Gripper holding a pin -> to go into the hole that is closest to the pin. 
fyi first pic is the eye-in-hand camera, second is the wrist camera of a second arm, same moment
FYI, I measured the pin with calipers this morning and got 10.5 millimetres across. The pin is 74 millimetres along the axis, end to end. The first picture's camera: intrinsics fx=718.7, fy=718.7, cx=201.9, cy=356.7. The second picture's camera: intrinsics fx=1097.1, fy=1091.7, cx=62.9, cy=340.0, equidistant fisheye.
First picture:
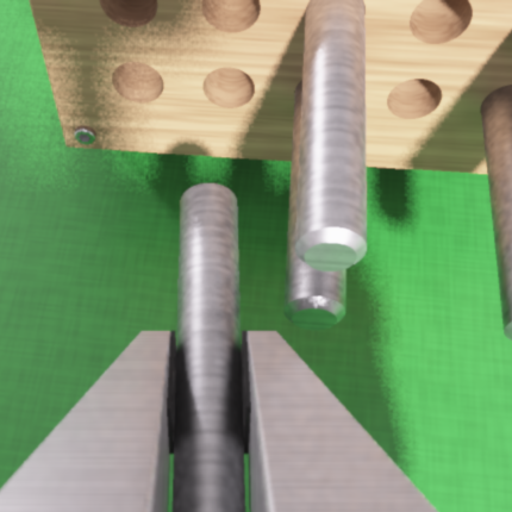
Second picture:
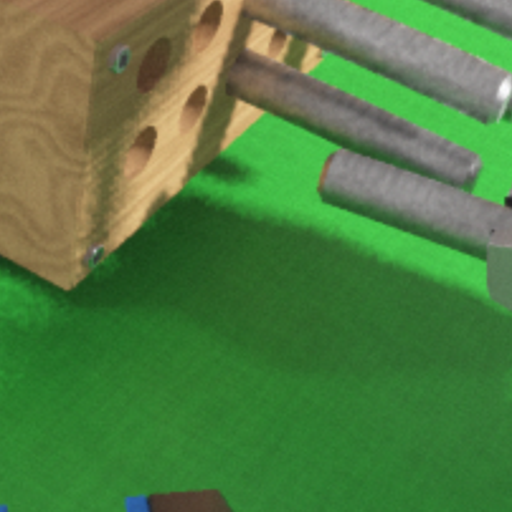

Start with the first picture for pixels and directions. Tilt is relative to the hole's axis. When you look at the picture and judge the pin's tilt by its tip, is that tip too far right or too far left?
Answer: The tip is too far left.

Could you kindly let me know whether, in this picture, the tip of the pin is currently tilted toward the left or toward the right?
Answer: The tip is tilted toward the left.

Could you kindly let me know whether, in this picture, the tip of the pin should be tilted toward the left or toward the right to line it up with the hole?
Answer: The tip should be tilted toward the right.

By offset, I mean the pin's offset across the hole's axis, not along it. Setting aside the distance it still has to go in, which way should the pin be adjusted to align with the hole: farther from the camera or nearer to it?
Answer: Farther

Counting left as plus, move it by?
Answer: -2 mm

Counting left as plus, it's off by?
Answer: 2 mm

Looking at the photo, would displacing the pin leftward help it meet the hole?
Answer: No

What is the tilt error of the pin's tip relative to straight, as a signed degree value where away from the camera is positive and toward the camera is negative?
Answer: +5°
